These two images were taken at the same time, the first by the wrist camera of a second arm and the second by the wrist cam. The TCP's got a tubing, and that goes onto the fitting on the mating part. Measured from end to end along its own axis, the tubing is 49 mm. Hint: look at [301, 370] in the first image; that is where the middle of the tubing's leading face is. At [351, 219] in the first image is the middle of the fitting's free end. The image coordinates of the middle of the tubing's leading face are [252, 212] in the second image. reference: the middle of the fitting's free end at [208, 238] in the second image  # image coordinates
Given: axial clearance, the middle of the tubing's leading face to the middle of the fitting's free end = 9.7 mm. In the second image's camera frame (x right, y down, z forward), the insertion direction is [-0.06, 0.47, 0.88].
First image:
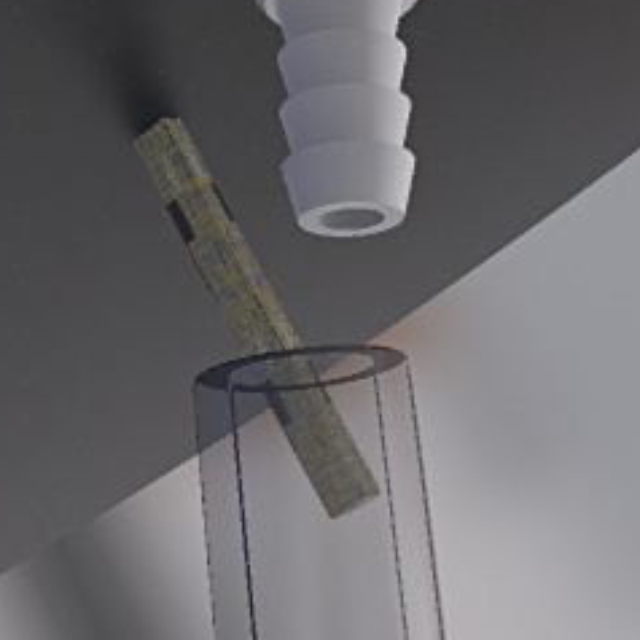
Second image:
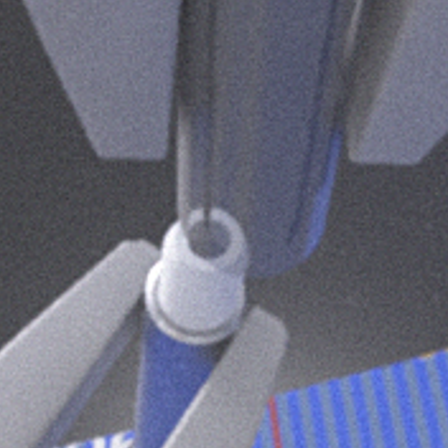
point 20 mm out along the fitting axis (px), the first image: [366, 531]
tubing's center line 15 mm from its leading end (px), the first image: [327, 609]
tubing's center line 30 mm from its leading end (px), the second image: [271, 28]
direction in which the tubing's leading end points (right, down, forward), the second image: [0.00, 0.52, 0.86]
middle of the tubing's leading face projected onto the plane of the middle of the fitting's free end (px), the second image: [242, 251]
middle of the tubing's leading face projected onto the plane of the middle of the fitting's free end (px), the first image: [296, 223]
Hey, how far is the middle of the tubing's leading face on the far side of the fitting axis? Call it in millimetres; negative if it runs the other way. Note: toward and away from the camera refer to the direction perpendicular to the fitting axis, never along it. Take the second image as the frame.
-1
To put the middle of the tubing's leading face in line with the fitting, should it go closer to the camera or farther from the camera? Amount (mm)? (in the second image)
farther, 1 mm
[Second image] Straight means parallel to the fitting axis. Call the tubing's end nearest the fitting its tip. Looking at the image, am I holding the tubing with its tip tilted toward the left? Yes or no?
No
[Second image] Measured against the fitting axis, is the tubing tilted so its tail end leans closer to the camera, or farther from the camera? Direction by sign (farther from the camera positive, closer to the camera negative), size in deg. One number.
+2
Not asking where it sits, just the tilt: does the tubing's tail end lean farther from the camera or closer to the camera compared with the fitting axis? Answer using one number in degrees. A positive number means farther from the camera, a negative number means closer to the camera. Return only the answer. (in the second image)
+2
